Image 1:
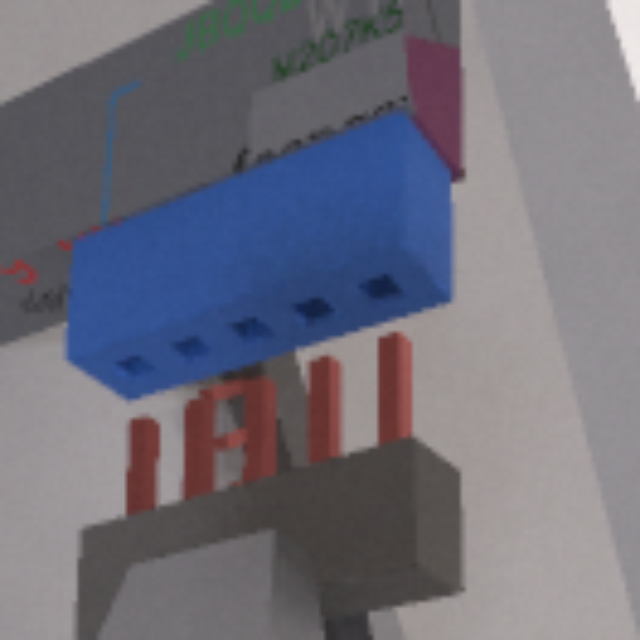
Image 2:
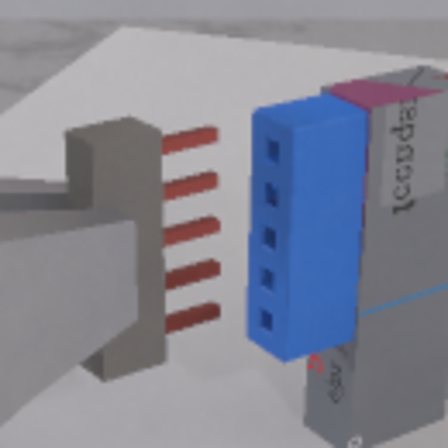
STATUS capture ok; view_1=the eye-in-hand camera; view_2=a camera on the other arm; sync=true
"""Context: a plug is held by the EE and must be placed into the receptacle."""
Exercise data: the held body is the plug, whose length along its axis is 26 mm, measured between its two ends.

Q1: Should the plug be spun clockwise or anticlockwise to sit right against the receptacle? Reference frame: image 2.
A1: clockwise

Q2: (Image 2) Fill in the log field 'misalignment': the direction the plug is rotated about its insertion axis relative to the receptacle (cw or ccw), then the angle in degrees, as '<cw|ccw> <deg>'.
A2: ccw 3

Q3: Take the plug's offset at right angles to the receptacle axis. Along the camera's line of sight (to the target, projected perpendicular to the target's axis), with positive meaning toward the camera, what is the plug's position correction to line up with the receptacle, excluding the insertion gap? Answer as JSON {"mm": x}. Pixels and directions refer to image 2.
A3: {"mm": 1}

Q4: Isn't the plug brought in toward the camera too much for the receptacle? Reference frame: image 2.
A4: No

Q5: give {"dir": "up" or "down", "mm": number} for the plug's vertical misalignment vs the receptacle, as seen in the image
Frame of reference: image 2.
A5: {"dir": "up", "mm": 5}

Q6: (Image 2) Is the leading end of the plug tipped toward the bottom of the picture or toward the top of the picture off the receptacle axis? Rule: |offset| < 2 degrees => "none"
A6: none

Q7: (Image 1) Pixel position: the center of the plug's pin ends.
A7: (261, 383)

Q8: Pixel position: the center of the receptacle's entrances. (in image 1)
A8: (250, 332)

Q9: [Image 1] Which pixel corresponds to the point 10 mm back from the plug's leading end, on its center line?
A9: (260, 471)

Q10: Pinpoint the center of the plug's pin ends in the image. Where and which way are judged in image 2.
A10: (215, 223)

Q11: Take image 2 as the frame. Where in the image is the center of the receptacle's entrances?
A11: (268, 239)

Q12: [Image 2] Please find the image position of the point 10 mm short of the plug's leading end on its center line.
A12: (166, 236)

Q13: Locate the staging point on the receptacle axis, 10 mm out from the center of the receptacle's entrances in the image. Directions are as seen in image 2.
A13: (220, 252)

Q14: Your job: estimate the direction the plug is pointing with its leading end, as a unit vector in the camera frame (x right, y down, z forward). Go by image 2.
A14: [0.84, -0.19, 0.50]

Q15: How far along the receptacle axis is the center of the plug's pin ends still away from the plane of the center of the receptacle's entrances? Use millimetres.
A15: 9 mm

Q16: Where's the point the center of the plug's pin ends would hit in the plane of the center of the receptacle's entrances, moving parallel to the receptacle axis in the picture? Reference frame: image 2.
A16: (258, 212)

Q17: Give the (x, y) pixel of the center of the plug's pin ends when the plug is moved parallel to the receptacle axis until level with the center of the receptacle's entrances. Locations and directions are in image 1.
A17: (263, 309)

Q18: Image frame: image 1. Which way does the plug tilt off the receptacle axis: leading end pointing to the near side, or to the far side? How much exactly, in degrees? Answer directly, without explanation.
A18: 1 degree to the near side
